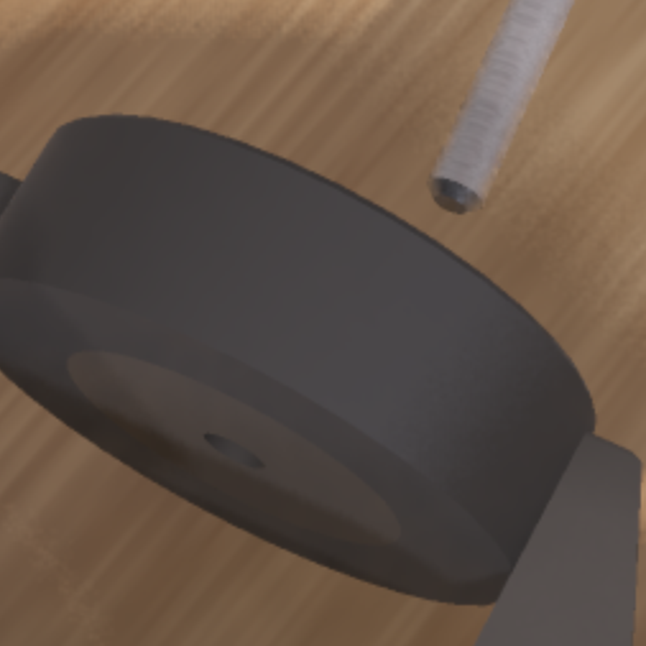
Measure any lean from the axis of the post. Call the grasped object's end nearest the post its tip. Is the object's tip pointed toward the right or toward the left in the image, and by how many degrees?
Toward the right, 4°
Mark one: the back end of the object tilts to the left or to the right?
left
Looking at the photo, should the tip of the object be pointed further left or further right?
It should be pointed further left.
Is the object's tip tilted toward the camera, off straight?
Yes.
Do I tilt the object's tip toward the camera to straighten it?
No.
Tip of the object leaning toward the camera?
Yes
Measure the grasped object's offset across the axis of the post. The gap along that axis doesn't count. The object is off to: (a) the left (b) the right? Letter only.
a
